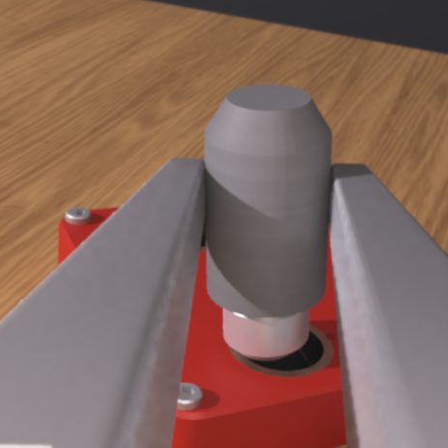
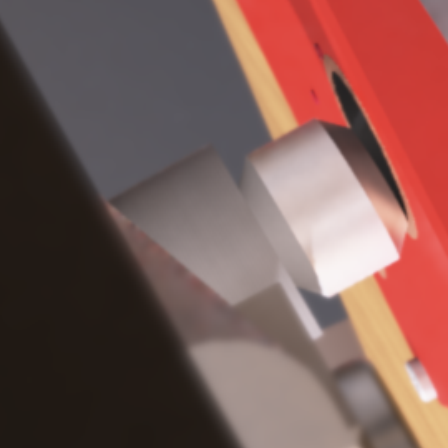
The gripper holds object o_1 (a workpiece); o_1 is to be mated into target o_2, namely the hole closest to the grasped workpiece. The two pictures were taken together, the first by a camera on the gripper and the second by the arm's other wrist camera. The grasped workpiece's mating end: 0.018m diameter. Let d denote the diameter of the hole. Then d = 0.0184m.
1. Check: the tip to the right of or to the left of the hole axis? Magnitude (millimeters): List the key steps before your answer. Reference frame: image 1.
Tip at (265, 343), hole at (280, 345)
Gap along the axis ≈ 0.7 mm
Pushed straight in, it lands at (265, 346)
Its miss has a component of 15.2 px left
Scale that way ≈ 4.7 px/mm
Offset = 15.2 / 4.7 = 3.2 mm
Answer: 3.2 mm left
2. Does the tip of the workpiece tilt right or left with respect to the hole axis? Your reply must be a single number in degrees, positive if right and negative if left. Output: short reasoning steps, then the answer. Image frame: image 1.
Tip at (265, 343)
50 mm back along its center line: (268, 121)
If it were straight, that would be at (292, 122)
The difference has a component of 23.5 px left
At about 5.25 px/mm, that's 23.5 / 5.25 = 4.5 mm
Its tail end leans asin(4.5 / 50) = 5° that way, so its tip points right
Answer: 5
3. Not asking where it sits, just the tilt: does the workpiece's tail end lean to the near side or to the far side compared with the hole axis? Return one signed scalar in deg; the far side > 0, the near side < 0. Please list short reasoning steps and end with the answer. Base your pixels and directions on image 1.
If it were straight, the workpiece would be seen about 57° from end-on
It's seen about 57° from end-on
Its tail end leans 57 - 57 = 0°
Answer: 0
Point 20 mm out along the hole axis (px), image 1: (291, 263)
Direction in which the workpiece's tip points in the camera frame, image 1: [-0.03, 0.92, 0.40]
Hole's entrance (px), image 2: (369, 145)
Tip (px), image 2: (377, 175)
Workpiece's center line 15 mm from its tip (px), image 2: (258, 241)
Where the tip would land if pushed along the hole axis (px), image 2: (382, 173)
